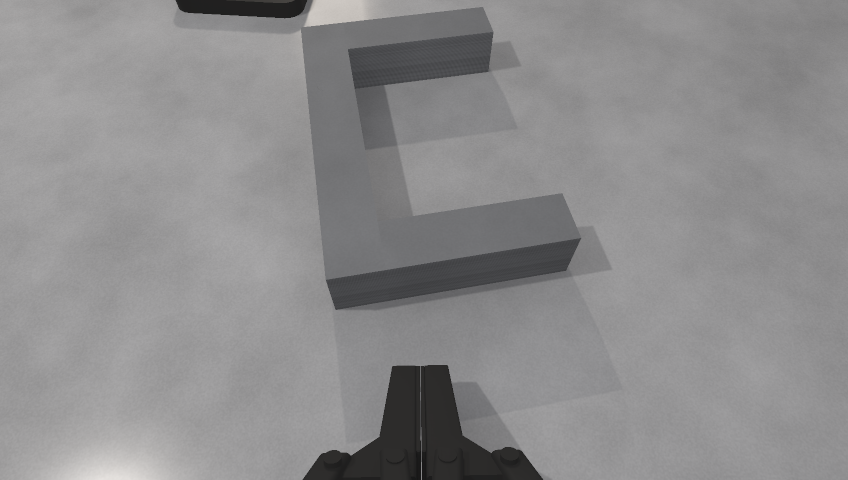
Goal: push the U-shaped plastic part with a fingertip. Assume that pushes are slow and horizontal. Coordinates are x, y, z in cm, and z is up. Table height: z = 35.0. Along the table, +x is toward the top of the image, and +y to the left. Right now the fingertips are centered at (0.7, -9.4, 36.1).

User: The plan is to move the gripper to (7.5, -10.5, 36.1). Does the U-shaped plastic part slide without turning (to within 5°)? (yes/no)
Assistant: no

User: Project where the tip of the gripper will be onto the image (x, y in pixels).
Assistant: (449, 211)

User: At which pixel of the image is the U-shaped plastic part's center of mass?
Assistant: (391, 140)

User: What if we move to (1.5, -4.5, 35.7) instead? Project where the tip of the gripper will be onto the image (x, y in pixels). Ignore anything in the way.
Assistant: (277, 360)
